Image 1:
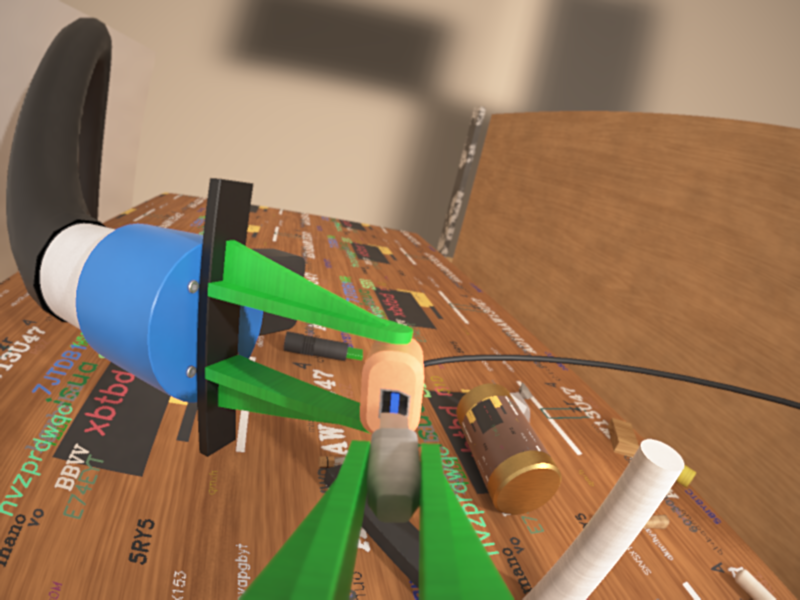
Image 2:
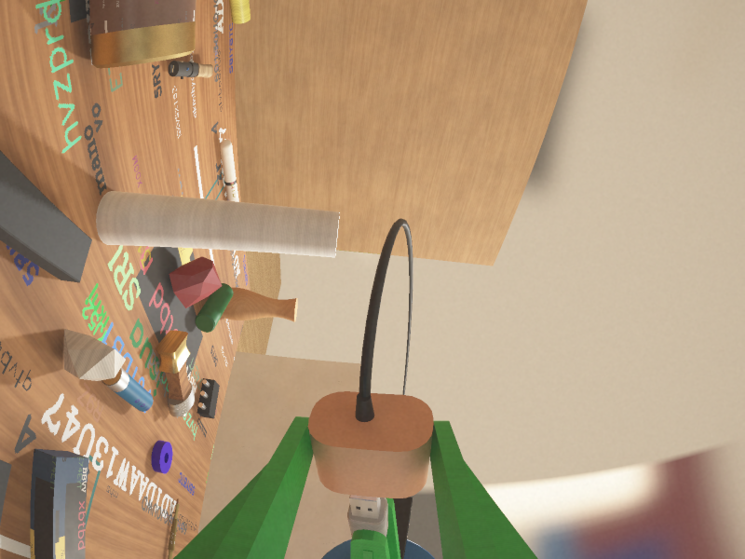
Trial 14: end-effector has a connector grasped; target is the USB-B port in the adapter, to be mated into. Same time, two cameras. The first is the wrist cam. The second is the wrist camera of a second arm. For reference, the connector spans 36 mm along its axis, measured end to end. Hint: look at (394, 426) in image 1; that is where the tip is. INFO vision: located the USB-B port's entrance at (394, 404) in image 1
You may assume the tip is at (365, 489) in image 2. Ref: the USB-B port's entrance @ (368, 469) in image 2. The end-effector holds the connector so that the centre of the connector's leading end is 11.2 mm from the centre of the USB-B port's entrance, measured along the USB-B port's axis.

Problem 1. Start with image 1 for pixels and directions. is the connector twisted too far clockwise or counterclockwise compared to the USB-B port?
counterclockwise

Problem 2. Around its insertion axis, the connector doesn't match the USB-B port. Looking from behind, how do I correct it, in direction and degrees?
Clockwise by 3°

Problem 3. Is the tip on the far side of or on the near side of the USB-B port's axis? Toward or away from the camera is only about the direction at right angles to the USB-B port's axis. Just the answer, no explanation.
Far side

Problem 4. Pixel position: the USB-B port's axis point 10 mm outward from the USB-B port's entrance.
(392, 419)

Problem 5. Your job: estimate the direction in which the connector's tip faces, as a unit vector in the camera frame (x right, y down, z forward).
[-0.01, -0.17, 0.99]

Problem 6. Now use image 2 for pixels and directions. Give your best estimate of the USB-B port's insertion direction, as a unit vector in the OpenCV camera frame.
[-0.03, -0.90, -0.43]

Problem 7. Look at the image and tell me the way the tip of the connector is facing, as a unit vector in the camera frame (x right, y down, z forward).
[-0.04, -0.88, -0.48]

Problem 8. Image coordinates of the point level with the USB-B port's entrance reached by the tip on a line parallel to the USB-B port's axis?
(363, 467)

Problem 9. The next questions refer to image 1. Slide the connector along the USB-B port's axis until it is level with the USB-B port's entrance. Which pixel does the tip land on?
(396, 408)
